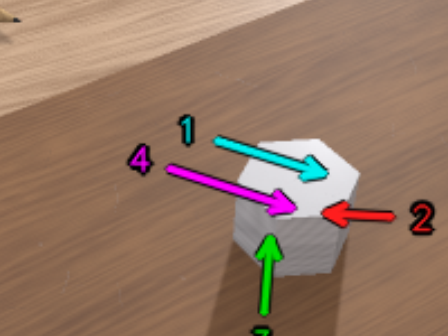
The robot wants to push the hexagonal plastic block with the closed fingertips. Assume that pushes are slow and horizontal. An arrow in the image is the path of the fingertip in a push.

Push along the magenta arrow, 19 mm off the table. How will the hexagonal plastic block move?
It slides along with almost no turn.
